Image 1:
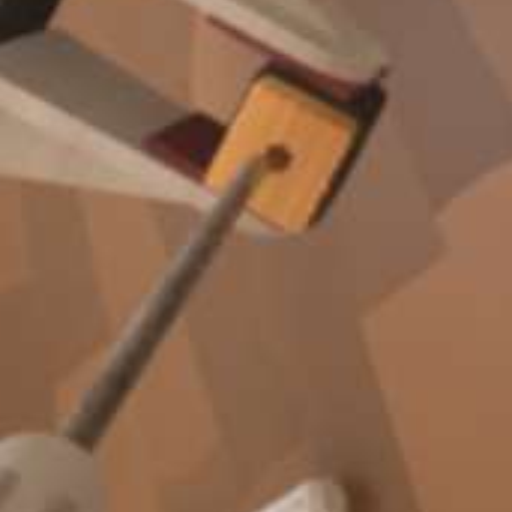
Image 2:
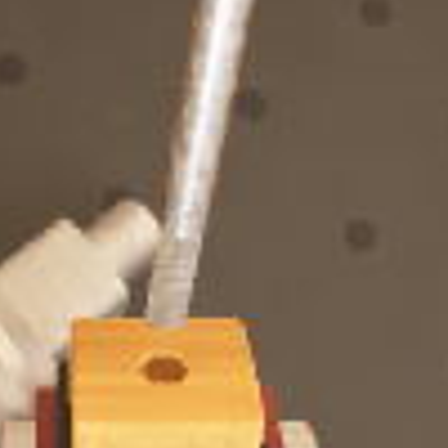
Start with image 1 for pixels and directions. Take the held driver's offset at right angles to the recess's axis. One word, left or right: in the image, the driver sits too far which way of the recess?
left
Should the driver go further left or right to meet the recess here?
right
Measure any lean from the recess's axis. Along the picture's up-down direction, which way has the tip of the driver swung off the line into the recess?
Upward
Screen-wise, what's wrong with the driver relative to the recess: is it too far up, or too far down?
It's too far up on the screen.
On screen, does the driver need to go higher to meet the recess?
No
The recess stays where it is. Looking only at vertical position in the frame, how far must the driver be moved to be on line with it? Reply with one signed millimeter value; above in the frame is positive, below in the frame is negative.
-1.5 mm
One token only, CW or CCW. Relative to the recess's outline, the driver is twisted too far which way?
CCW
